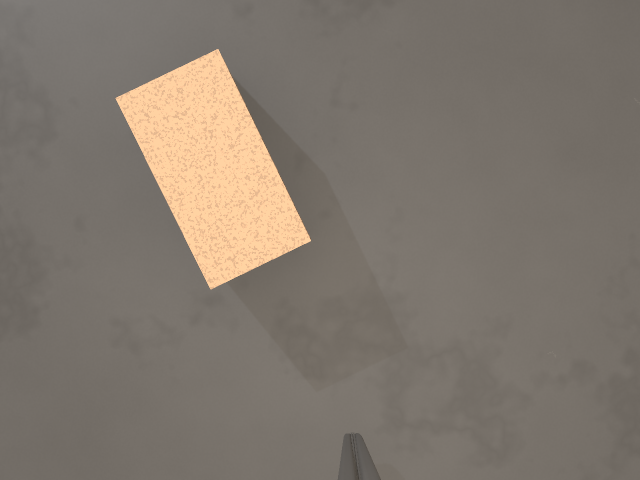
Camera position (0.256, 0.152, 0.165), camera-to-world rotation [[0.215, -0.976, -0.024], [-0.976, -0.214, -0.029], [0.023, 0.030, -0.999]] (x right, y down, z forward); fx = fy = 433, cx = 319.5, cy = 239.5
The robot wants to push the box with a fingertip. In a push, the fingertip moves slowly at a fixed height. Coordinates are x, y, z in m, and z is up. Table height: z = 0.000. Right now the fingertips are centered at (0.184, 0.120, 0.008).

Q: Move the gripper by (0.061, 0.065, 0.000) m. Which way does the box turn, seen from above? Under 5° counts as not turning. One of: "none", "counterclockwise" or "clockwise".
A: clockwise
